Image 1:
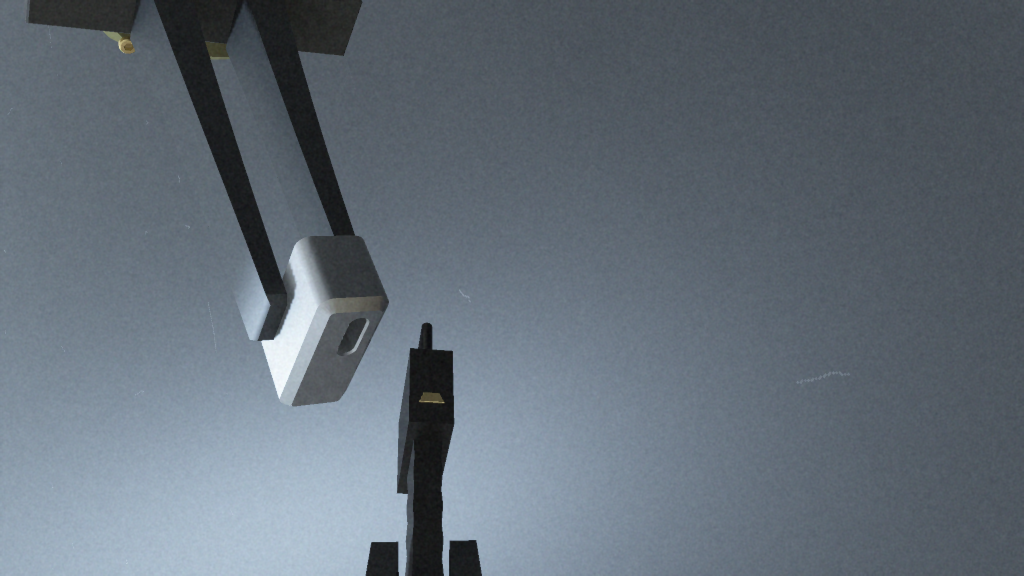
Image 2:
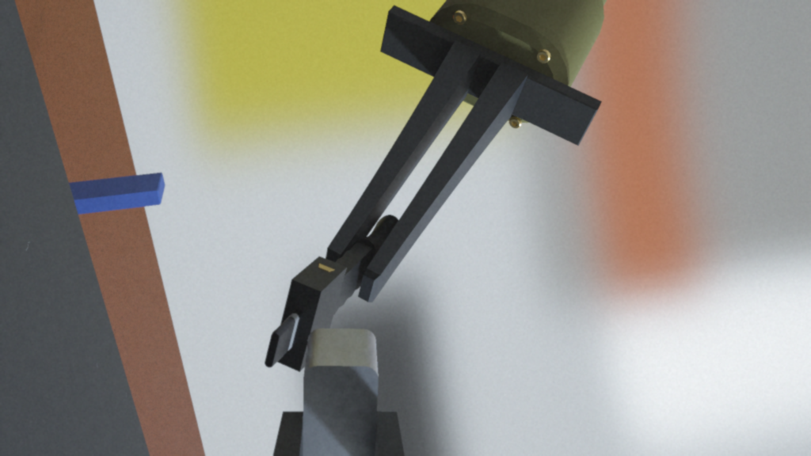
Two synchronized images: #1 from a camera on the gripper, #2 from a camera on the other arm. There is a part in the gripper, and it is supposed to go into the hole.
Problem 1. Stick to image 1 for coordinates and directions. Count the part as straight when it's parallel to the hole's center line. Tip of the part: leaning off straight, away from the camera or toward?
Away
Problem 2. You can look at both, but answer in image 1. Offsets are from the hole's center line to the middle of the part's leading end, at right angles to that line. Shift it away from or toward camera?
Toward
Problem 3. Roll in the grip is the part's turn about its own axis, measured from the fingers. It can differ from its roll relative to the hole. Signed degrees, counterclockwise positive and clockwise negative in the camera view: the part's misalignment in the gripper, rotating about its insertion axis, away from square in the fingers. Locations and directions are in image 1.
-6°
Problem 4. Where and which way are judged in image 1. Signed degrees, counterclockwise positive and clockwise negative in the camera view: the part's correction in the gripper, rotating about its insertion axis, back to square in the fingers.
6°
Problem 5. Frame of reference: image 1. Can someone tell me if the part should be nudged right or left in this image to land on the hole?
It should be nudged left.
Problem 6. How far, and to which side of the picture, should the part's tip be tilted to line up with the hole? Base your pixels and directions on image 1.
18° to the left
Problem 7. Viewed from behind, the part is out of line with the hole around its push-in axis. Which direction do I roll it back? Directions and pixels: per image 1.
Clockwise
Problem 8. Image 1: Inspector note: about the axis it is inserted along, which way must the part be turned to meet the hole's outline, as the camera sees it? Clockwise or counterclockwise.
clockwise
